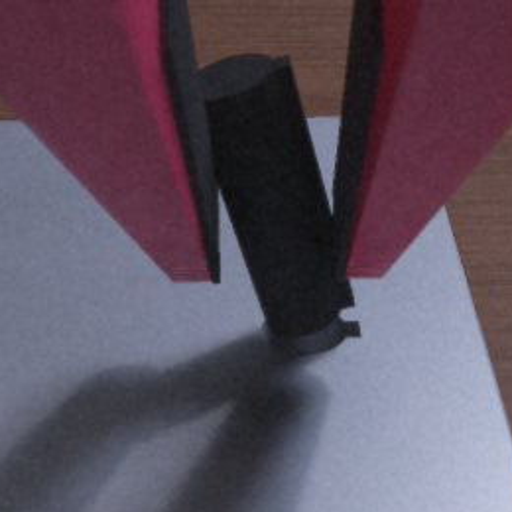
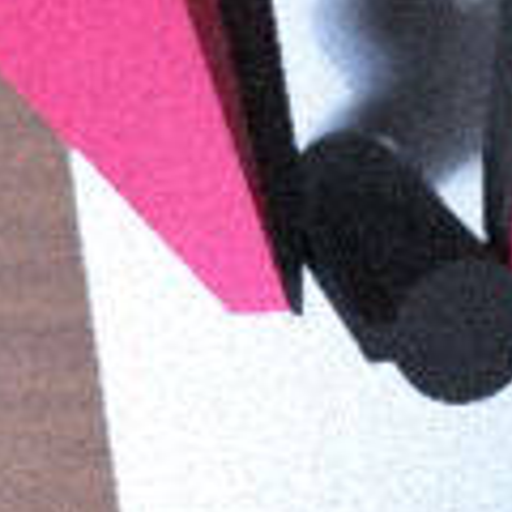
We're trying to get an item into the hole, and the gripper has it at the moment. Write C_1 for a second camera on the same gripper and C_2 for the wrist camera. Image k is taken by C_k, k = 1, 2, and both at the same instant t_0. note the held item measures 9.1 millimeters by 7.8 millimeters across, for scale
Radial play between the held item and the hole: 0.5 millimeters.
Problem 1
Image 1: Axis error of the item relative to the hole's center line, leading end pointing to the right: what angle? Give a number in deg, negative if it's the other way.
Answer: 14

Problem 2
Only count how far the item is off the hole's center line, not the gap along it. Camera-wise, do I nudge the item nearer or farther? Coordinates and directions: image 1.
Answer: farther

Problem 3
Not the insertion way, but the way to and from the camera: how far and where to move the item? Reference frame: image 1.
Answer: 0.9 mm farther from the camera

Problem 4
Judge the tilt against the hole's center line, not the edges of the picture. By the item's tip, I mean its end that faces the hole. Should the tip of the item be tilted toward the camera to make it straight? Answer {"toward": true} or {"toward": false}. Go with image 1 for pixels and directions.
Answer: {"toward": true}

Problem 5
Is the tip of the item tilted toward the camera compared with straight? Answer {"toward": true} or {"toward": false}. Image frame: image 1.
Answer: {"toward": false}
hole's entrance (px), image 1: [304, 329]
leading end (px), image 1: [304, 312]
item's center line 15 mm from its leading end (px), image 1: [262, 179]
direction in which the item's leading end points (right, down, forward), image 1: [0.24, 0.68, 0.69]
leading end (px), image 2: [353, 197]
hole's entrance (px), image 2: [353, 196]
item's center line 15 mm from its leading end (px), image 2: [415, 272]
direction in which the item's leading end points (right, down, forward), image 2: [-0.29, -0.50, 0.82]
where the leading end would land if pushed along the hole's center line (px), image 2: [353, 183]
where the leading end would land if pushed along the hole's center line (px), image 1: [304, 334]
